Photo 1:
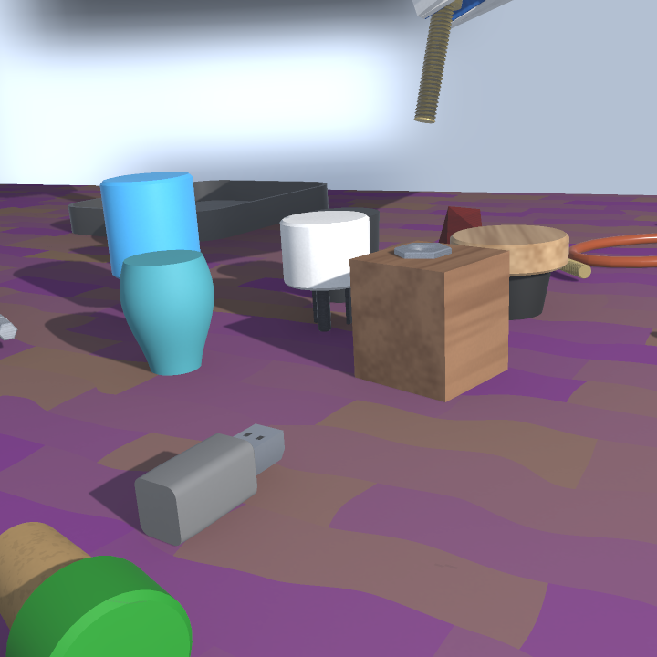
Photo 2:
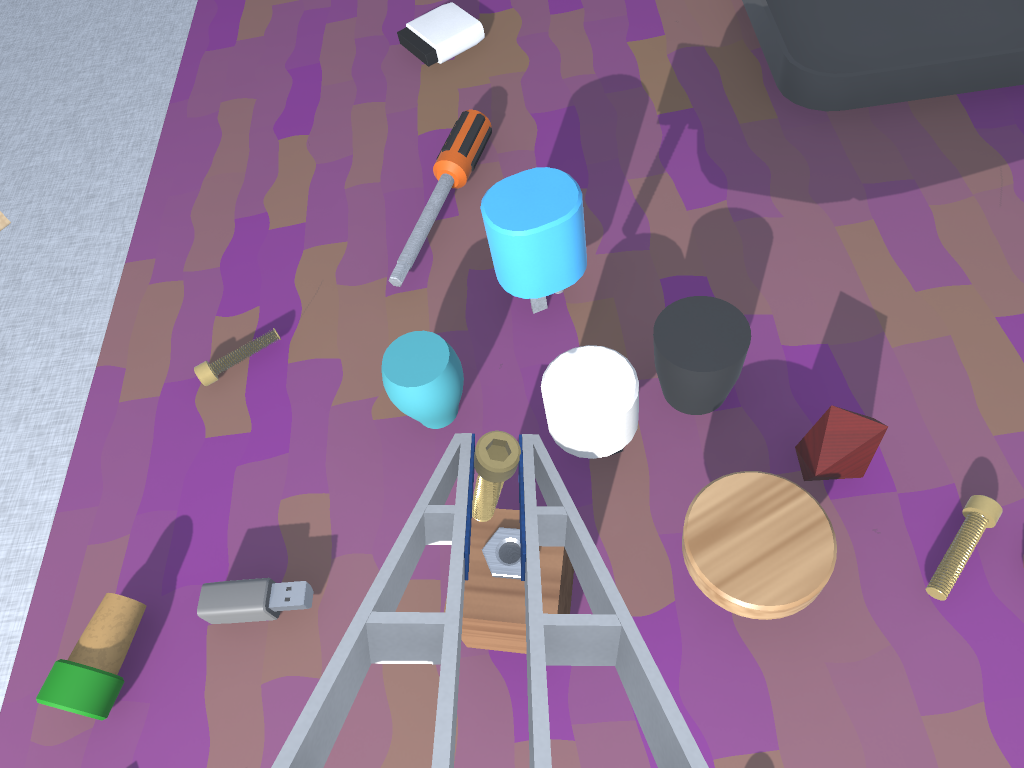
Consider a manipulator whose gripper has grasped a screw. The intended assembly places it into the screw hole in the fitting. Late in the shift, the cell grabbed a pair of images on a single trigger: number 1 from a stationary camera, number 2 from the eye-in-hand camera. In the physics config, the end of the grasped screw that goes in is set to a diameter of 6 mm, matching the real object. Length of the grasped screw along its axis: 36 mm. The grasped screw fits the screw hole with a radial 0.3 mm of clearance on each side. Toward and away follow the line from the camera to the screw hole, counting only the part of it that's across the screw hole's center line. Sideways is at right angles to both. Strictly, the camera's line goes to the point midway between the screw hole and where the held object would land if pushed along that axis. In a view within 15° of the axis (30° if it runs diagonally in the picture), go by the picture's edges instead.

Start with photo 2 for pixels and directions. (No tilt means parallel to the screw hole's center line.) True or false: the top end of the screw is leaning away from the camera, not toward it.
False
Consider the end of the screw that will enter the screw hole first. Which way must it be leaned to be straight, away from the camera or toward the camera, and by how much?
Toward the camera, 9°
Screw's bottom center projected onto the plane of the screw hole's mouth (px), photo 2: [503, 559]
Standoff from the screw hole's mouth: 35 mm
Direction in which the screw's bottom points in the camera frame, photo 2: [-0.12, 0.49, 0.86]
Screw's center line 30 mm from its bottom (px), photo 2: [495, 462]
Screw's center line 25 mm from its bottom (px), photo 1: [440, 25]
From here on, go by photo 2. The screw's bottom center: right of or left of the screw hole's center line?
Left
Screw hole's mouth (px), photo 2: [509, 551]
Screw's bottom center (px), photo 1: [424, 121]
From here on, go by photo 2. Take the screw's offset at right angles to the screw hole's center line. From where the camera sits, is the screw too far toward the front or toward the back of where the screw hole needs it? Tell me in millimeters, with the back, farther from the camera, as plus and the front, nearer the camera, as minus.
-1 mm
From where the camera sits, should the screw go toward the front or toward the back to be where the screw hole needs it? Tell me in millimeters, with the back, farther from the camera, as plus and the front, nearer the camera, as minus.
+1 mm
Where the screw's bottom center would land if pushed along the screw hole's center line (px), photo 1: [426, 249]
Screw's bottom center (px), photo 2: [482, 510]
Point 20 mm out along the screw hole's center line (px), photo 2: [499, 524]
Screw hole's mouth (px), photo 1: [422, 247]
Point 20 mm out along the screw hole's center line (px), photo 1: [421, 176]
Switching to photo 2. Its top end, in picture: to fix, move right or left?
left
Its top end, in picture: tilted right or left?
right
